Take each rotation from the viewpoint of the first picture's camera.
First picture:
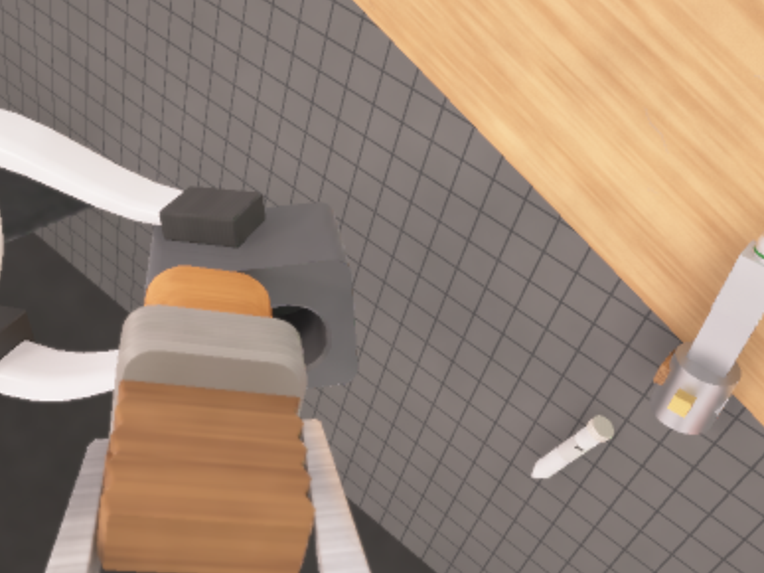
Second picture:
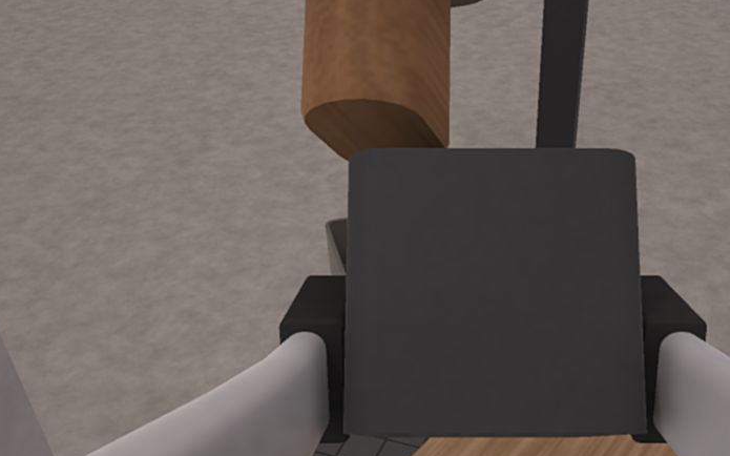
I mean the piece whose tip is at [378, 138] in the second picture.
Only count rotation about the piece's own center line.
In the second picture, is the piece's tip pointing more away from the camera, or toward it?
toward

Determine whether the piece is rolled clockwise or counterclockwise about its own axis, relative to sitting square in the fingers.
clockwise

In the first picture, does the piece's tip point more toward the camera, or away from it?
away
